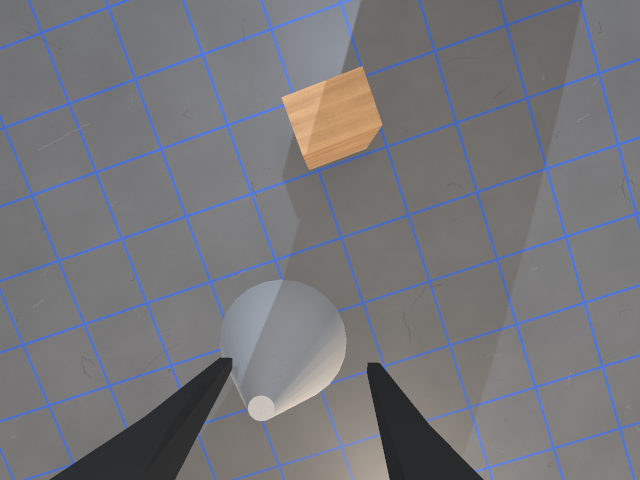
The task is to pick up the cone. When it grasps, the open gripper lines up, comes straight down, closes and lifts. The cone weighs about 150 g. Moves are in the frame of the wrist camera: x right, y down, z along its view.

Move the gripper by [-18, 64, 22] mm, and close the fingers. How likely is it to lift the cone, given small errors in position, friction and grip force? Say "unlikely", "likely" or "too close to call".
unlikely

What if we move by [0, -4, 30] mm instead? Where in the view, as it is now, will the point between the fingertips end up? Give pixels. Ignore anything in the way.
[302, 336]

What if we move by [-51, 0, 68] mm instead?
[225, 327]

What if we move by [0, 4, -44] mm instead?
[291, 428]

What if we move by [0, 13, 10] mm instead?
[300, 385]

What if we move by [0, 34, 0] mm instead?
[299, 440]

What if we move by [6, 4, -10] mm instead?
[312, 382]
